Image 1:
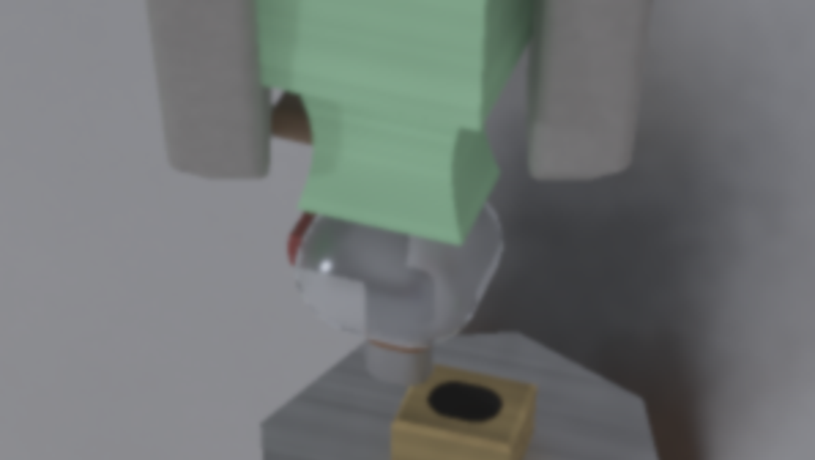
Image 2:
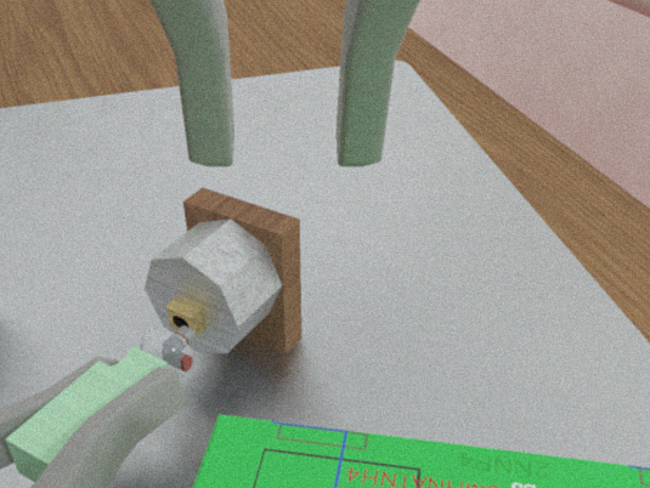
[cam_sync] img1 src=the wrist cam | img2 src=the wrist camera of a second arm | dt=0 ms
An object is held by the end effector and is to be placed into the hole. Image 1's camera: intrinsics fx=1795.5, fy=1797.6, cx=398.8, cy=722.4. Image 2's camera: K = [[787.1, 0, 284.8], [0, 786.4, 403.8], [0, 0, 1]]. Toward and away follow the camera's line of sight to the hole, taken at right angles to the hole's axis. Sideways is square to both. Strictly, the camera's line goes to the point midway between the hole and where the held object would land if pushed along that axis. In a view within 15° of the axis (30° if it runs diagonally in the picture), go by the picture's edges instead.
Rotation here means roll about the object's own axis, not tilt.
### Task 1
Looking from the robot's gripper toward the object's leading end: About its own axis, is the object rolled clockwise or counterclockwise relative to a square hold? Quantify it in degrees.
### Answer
clockwise, 20 deg
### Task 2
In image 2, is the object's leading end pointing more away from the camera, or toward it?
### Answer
away
